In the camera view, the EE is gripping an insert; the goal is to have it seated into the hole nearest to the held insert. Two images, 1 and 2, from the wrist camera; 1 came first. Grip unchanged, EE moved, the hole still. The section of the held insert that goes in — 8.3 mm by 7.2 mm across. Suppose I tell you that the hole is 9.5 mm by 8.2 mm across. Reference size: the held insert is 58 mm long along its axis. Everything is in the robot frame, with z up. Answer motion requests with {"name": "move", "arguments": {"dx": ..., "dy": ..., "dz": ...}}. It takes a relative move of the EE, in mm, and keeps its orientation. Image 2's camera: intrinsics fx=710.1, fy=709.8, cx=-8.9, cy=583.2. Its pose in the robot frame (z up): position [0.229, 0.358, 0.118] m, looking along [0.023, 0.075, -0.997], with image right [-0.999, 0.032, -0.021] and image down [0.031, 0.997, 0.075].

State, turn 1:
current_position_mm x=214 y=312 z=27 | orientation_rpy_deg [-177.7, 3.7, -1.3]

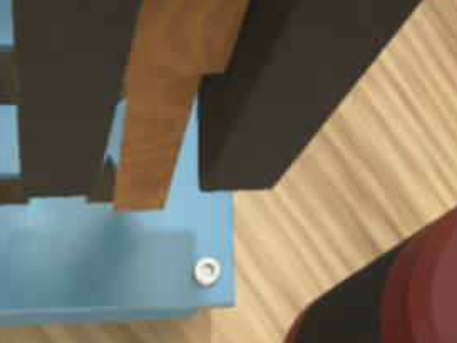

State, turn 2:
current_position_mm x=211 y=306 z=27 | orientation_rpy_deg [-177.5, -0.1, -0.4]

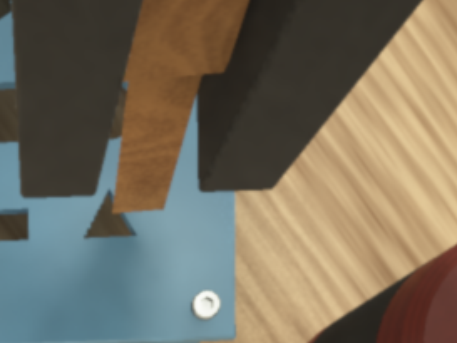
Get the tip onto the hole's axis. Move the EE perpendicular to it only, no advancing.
{"name": "move", "arguments": {"dx": 4, "dy": 1, "dz": 0}}
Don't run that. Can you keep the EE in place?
{"name": "move", "arguments": {"dx": 0, "dy": 0, "dz": 0}}
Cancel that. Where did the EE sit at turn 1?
x=214 y=312 z=27
